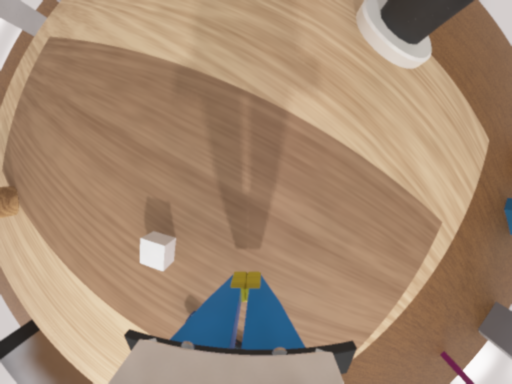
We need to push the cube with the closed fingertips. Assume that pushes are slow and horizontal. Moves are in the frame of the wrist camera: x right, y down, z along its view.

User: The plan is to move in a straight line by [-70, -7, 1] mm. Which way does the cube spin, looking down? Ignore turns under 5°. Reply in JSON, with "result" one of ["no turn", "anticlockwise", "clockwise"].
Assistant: {"result": "clockwise"}

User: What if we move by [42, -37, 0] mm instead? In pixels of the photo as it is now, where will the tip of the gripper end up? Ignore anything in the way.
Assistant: [305, 229]

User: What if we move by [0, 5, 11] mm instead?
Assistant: [248, 278]
